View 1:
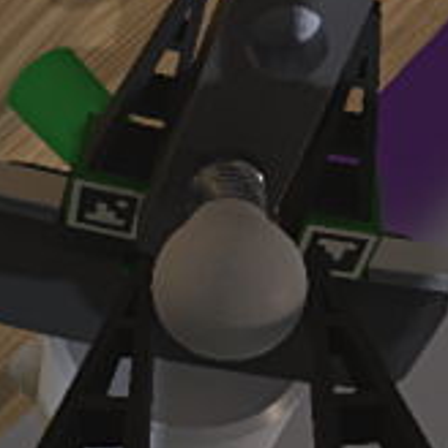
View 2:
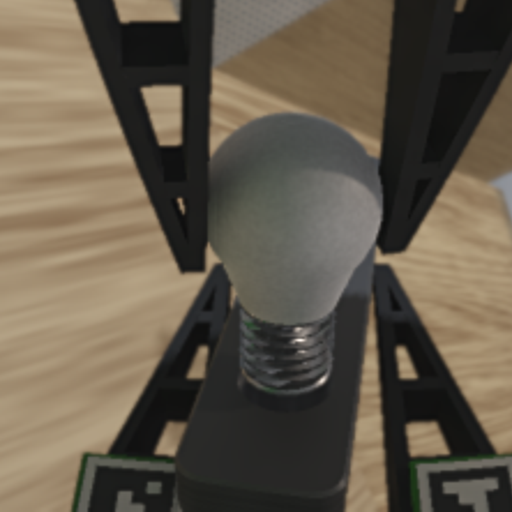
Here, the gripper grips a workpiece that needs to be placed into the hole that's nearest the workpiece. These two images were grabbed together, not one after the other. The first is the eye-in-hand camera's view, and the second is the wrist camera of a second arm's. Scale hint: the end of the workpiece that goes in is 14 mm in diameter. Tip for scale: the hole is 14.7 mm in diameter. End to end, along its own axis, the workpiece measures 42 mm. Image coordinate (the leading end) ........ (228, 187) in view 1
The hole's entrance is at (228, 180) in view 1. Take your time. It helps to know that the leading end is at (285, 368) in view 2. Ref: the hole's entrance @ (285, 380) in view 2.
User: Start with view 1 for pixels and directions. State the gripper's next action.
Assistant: It's lined up and straight, so slide it straight in.
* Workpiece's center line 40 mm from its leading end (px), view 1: (230, 328)
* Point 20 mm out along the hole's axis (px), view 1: (229, 243)
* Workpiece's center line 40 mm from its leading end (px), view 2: (292, 131)
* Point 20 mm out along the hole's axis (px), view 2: (289, 276)
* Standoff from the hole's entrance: 2.5 mm
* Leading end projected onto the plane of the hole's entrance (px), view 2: (285, 380)
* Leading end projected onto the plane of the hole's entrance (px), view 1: (227, 180)
